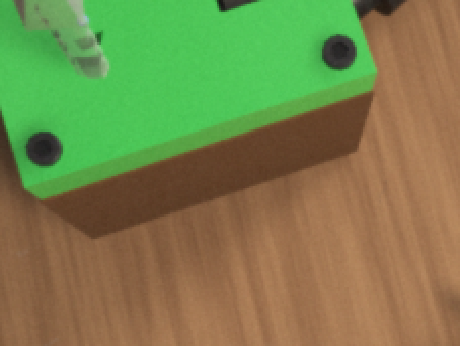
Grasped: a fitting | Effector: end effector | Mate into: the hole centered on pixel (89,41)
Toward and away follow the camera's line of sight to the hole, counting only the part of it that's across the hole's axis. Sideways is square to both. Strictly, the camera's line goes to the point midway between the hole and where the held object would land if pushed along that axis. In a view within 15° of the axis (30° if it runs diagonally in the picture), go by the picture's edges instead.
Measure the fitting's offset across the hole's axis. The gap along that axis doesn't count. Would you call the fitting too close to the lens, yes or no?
Yes
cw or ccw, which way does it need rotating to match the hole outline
ccw
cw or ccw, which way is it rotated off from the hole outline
cw
